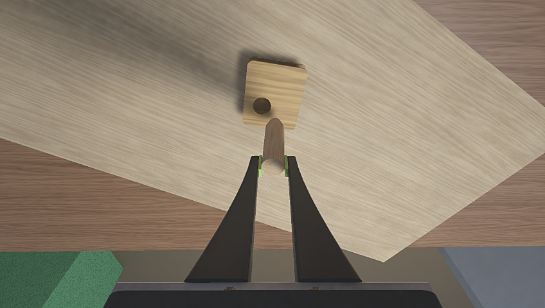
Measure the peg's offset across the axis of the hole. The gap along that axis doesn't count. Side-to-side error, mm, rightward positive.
12 mm
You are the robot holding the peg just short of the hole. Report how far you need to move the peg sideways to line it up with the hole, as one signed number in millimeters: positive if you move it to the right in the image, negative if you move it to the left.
-12 mm
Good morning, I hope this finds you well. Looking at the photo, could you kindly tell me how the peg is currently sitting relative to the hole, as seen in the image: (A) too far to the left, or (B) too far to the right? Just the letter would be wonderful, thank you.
B
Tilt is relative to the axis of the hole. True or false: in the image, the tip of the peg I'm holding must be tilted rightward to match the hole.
False
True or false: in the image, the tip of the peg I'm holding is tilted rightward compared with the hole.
True
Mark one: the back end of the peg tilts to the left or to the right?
left
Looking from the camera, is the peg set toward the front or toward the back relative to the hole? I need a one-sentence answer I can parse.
It is set toward the back.
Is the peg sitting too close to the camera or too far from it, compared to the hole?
Too far
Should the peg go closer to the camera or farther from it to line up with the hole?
Closer
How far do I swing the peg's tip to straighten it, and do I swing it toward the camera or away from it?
4°, away from the camera
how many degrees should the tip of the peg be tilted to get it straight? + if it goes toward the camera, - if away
-4°
